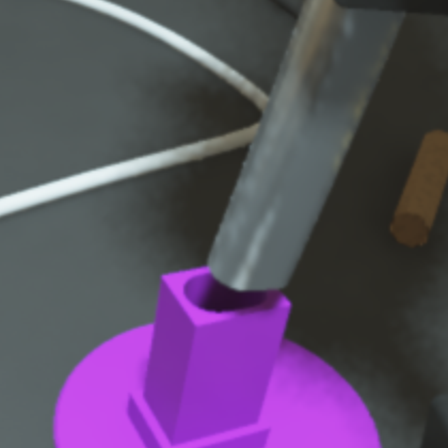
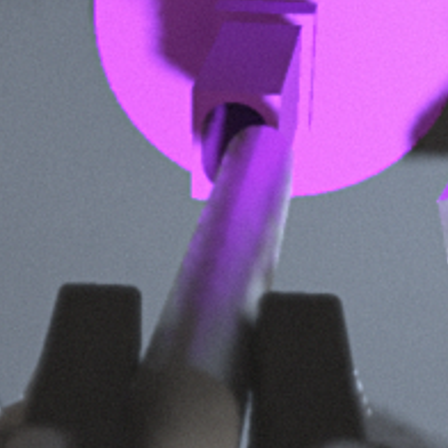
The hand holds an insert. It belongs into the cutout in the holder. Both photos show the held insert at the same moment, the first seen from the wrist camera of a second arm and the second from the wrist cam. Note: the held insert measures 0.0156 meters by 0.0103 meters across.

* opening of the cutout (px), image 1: (226, 290)
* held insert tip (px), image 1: (249, 270)
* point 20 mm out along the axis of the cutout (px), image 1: (245, 199)
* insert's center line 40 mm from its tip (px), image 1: (332, 67)
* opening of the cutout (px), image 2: (234, 148)
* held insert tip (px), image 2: (258, 174)
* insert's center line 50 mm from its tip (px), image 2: (216, 316)
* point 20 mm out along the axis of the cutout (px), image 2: (212, 208)
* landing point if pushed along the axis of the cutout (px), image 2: (266, 150)
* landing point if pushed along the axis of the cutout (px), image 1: (240, 308)

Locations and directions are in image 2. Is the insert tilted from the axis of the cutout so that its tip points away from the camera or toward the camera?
away

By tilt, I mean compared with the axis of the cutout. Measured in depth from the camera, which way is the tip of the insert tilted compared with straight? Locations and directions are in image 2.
Away from the camera

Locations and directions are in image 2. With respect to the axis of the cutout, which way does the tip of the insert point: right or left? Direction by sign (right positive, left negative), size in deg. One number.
0

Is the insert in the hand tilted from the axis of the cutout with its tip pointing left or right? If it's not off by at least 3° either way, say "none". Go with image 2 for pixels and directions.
none

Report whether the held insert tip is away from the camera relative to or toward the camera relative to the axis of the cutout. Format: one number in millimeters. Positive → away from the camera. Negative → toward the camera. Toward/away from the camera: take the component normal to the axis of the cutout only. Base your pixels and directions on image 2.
-1.6

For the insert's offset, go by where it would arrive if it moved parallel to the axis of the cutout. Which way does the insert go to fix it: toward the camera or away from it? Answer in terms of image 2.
Away from the camera, 1.6 mm.

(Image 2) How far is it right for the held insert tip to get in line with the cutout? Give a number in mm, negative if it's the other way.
-4.9

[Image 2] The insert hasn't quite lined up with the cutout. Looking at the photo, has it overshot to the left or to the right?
It has overshot to the right.

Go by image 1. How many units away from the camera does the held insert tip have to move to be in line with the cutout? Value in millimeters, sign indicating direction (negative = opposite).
4.0

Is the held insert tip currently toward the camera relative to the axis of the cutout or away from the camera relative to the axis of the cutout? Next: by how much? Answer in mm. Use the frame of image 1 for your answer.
toward, 4.0 mm
